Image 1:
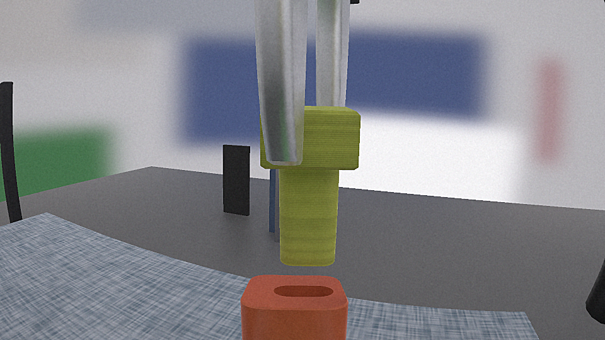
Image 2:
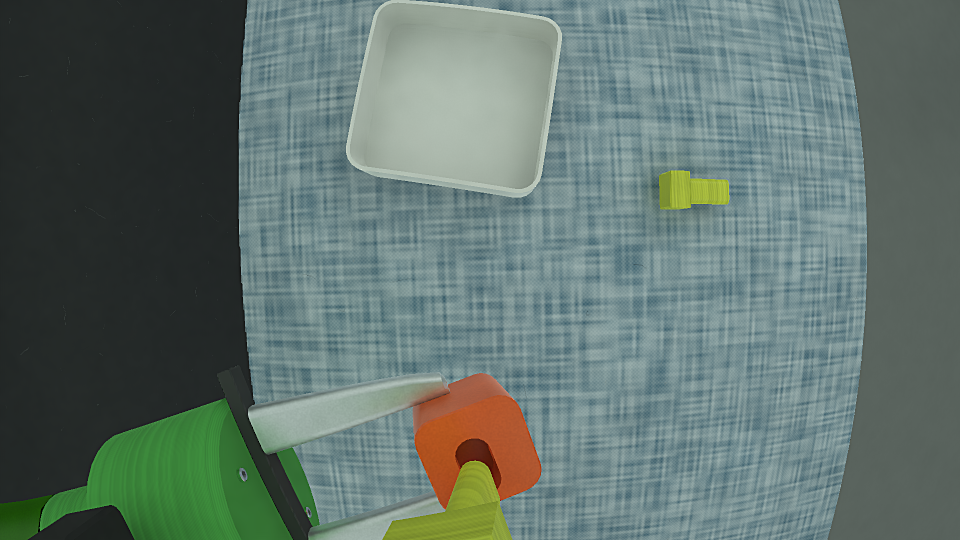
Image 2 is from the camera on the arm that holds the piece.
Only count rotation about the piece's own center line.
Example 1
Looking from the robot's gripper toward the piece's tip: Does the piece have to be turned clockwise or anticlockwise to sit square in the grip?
clockwise

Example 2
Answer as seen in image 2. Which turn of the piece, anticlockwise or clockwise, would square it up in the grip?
clockwise

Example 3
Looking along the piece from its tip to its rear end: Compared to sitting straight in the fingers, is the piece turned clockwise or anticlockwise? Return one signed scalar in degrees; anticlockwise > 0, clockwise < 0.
-20

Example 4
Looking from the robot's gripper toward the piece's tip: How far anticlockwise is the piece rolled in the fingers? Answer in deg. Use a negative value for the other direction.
20
